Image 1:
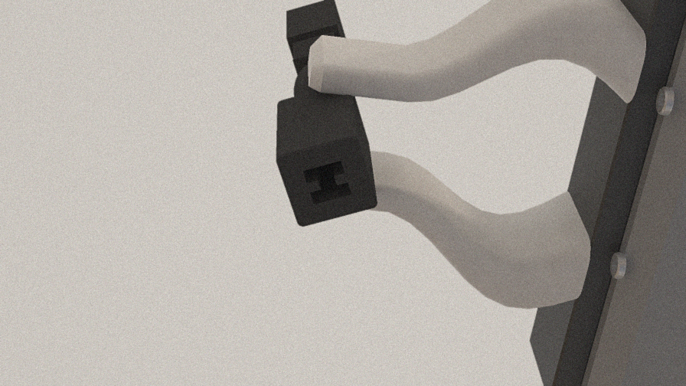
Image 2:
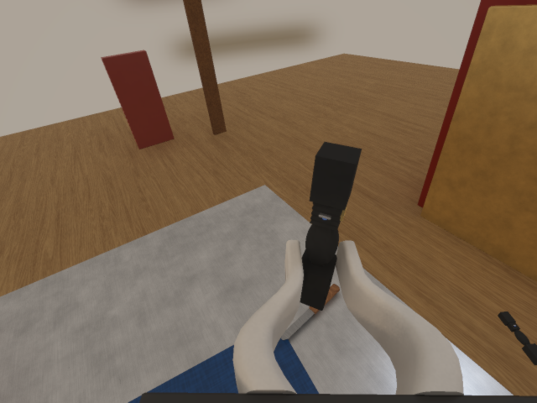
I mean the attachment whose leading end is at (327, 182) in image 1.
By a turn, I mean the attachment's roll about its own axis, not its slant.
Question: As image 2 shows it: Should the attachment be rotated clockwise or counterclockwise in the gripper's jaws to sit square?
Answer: counterclockwise
